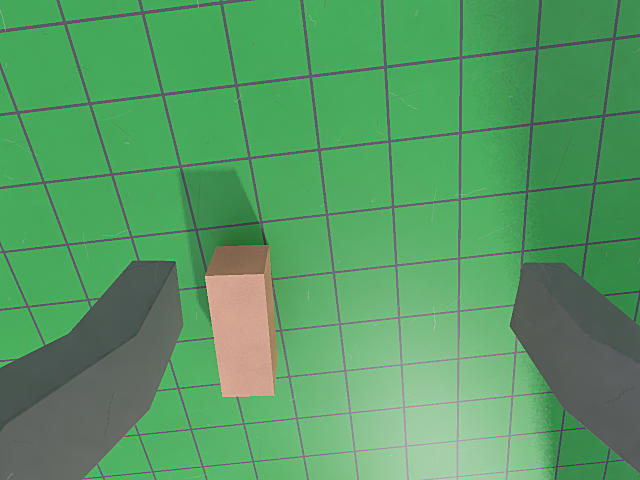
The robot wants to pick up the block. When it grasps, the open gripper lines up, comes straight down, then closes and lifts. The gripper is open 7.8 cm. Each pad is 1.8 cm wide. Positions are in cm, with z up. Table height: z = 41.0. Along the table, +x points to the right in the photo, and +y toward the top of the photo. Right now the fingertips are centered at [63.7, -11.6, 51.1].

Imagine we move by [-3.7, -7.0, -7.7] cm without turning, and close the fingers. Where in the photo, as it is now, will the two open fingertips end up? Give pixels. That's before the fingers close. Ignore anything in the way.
[156, 341] and [335, 341]

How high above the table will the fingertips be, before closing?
2.4 cm

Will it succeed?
Yes
